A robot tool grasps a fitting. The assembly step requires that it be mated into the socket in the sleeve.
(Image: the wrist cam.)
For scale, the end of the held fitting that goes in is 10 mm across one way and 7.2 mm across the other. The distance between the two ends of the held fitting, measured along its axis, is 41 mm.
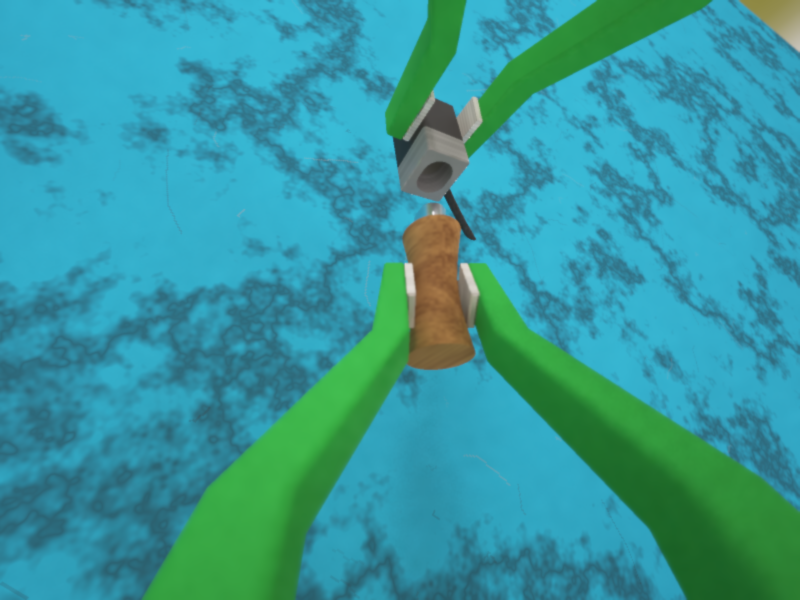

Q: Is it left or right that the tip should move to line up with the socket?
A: Right
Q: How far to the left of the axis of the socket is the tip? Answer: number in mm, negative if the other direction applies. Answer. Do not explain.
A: 3.3
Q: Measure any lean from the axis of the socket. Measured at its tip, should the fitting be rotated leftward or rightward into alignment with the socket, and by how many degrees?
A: Leftward, 6°
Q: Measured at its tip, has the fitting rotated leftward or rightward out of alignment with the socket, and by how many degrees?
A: Rightward, 6°
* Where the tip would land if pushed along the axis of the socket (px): [424, 189]
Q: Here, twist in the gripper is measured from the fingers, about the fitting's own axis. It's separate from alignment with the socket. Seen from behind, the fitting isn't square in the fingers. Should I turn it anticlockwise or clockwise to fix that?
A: anticlockwise
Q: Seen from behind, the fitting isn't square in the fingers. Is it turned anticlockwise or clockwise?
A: clockwise
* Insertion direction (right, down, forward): [-0.12, -0.87, 0.47]
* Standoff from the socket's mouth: 9.2 mm
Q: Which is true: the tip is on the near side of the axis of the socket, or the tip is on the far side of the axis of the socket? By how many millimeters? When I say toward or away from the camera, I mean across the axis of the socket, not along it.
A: Far side, 3.5 mm
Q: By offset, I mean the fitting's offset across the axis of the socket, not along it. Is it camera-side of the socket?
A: No.
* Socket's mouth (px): [434, 177]
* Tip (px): [429, 214]
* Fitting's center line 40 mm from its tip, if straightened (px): [457, 352]
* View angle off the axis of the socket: 45°
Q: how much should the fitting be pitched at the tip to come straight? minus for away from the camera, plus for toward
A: +2°
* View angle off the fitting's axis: 48°
